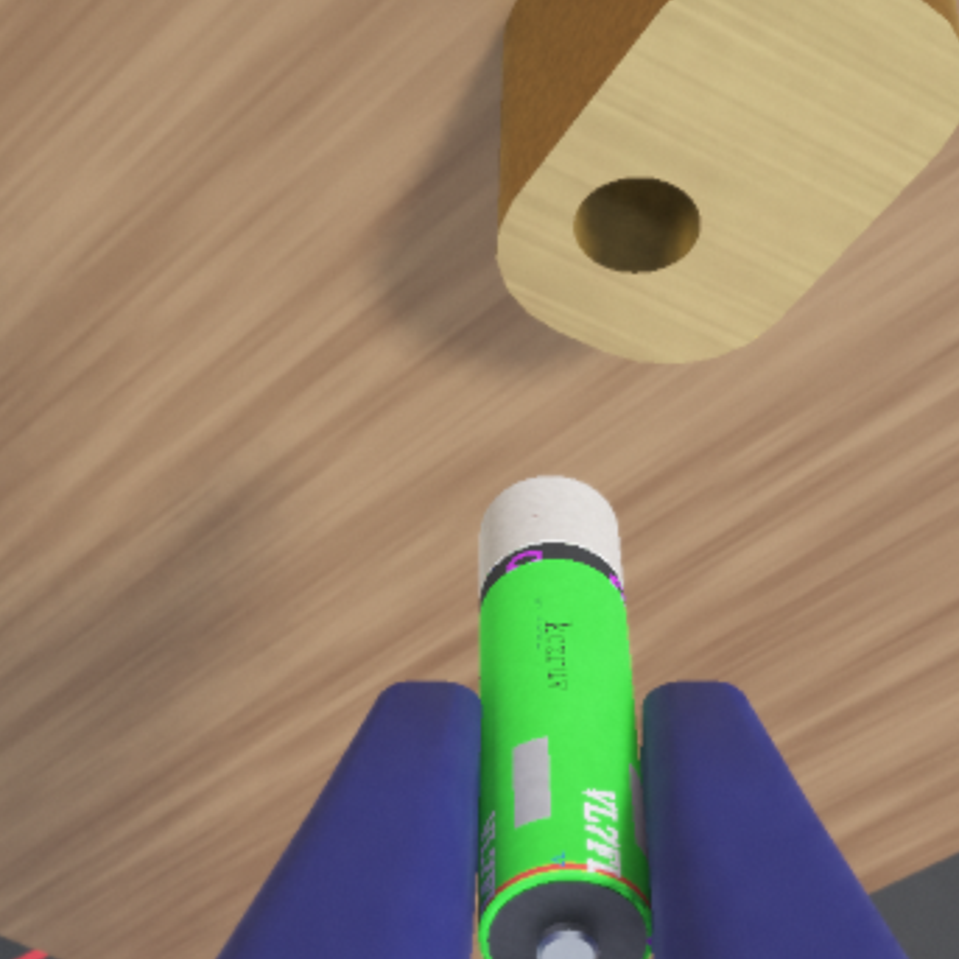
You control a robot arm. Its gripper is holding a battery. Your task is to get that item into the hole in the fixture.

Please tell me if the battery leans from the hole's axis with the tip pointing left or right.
Left

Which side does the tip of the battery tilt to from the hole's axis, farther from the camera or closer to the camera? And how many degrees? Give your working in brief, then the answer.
Tip at [549, 532]
30 mm back along its center line: [560, 787]
If it were straight, that would be at [547, 873]
The difference has a component of 69.9 px closer to the camera
At about 8.16 px/mm, that's 69.9 / 8.16 = 8.6 mm
Its rear end leans asin(8.6 / 30) = 17° that way, so its tip points farther from the camera
Answer: Farther, 17 degrees

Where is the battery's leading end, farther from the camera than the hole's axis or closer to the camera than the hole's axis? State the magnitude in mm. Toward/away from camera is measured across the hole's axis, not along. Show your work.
Tip at [549, 532], hole at [637, 226]
Gap along the axis ≈ 42.6 mm
Pushed straight in, it lands at [550, 165]
Its miss has a component of 62.0 px closer to the camera
Scale that way ≈ 8.51 px/mm
Offset = 62.0 / 8.51 = 7.3 mm
Answer: Closer, 7.3 mm
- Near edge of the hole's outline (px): [637, 176]
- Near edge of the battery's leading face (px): [546, 475]
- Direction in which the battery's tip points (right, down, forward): [-0.03, -0.56, 0.83]
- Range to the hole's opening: 19.7 cm
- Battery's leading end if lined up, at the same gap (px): [649, 590]
